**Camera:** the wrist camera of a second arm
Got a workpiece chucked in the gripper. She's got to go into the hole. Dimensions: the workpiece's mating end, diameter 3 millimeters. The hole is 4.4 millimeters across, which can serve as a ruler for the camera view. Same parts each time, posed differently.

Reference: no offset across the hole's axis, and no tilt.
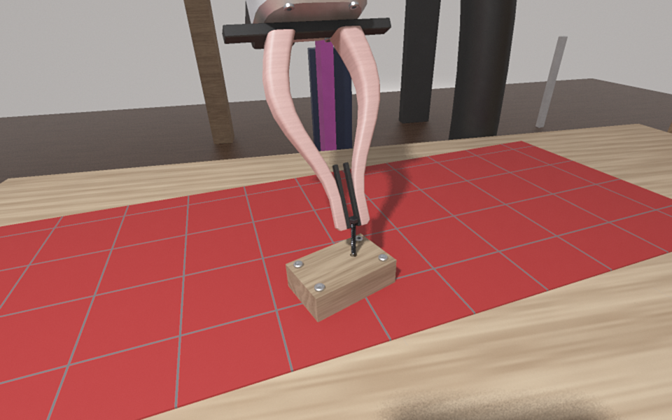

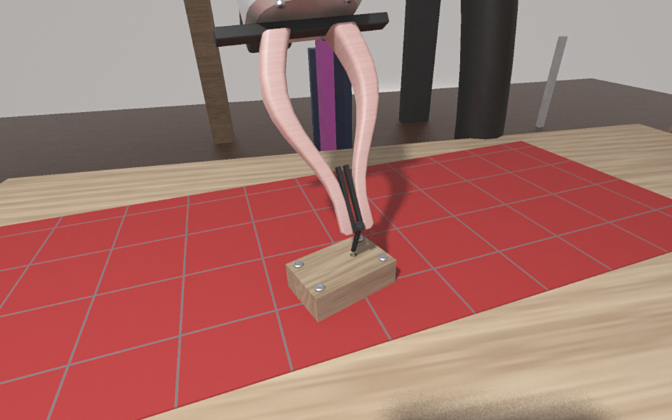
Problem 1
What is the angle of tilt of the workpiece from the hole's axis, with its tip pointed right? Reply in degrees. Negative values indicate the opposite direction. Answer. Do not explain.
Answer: -9
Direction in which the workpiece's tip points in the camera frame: [-0.12, 0.66, 0.74]

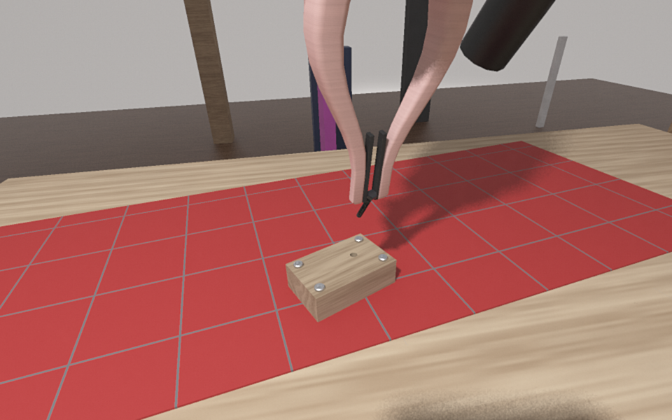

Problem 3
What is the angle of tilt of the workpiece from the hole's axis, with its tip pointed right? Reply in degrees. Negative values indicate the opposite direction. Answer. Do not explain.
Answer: -16
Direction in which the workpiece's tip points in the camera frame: [-0.22, 0.46, 0.86]

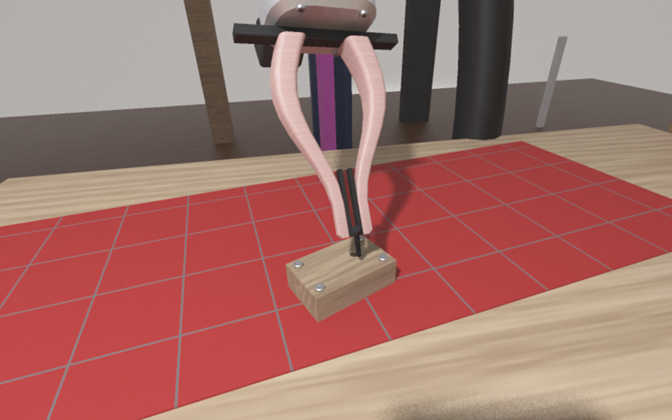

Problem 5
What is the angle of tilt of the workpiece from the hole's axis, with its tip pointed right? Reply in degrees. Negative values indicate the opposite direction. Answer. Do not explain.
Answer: 4
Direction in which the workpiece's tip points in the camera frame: [0.12, 0.67, 0.73]

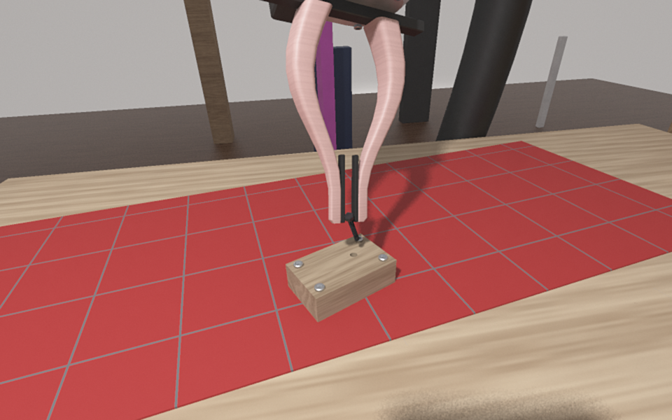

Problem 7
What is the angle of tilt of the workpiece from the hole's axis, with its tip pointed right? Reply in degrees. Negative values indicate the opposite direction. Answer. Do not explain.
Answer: 11
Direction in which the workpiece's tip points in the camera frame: [0.24, 0.59, 0.77]

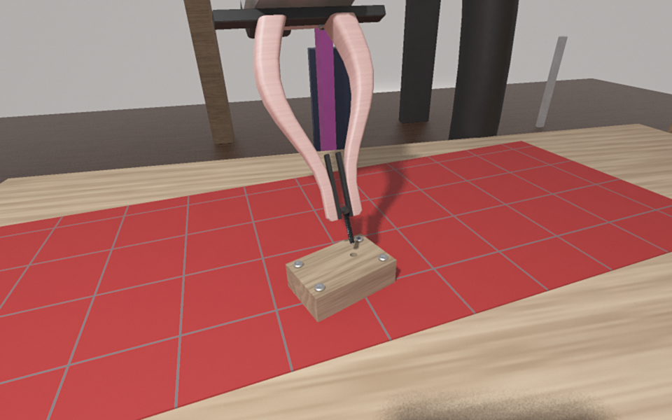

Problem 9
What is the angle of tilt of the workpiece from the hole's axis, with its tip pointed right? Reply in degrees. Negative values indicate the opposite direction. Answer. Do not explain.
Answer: 10
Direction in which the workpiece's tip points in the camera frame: [0.20, 0.84, 0.51]

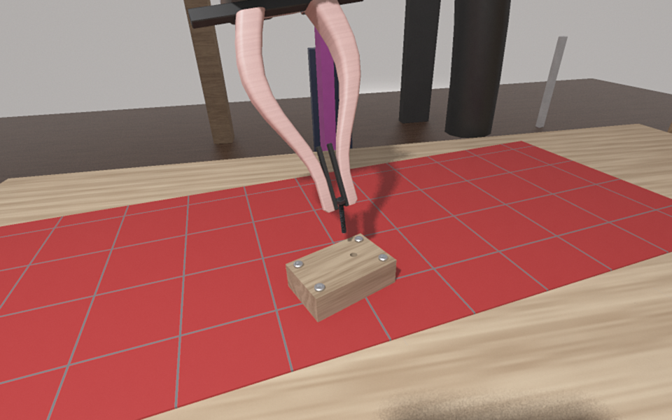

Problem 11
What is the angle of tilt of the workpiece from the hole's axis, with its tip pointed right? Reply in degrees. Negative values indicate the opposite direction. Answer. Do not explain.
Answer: 4
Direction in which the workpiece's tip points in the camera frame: [0.10, 0.81, 0.58]

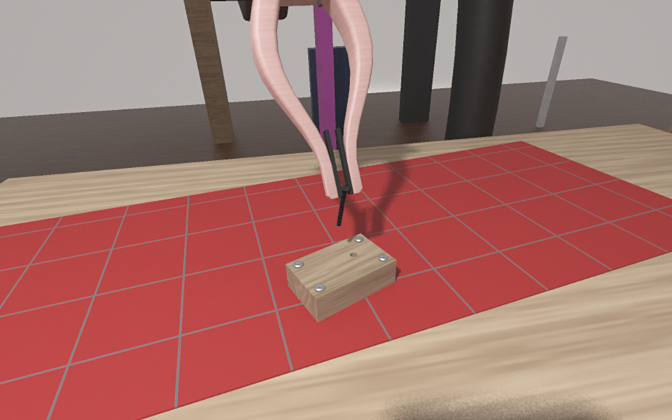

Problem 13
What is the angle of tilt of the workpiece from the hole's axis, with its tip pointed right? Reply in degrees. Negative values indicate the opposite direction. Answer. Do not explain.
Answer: -10
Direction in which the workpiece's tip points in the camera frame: [-0.15, 0.92, 0.36]
